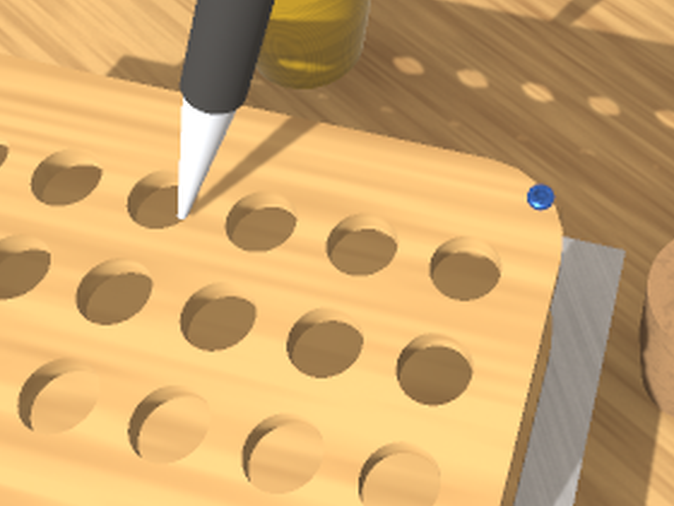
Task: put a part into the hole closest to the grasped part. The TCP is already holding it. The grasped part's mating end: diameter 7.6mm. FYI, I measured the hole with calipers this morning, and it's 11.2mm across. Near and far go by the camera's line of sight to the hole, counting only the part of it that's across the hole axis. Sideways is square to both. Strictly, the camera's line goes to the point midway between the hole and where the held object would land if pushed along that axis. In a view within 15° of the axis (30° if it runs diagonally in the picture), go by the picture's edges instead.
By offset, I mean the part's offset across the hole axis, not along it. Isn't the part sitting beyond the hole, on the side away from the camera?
No
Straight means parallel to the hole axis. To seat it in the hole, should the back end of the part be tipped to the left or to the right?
left
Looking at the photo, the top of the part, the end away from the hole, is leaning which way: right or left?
right
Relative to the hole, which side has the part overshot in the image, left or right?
Right
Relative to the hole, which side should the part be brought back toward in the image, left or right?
Left
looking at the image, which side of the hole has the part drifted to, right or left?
right
